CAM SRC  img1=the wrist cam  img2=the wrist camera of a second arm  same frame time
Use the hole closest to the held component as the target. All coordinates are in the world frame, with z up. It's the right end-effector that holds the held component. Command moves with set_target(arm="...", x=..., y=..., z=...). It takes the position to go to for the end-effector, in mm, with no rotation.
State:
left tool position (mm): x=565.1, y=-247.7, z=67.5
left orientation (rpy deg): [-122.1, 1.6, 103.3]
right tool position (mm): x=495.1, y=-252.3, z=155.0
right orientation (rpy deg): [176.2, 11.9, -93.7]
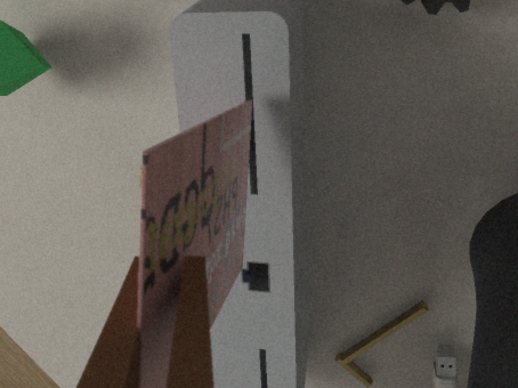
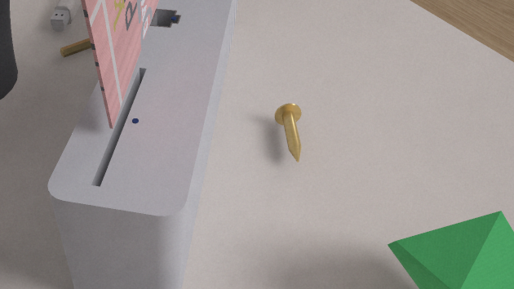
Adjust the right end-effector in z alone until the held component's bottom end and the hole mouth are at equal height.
set_target(arm="right", x=495.1, y=-252.3, z=145.3)
